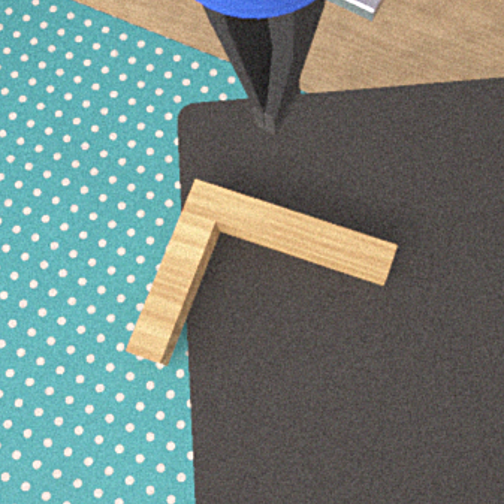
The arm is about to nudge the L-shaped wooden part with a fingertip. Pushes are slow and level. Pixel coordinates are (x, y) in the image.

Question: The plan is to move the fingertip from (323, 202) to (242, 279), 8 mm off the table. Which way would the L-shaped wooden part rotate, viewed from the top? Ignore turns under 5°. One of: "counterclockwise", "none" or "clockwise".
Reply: clockwise
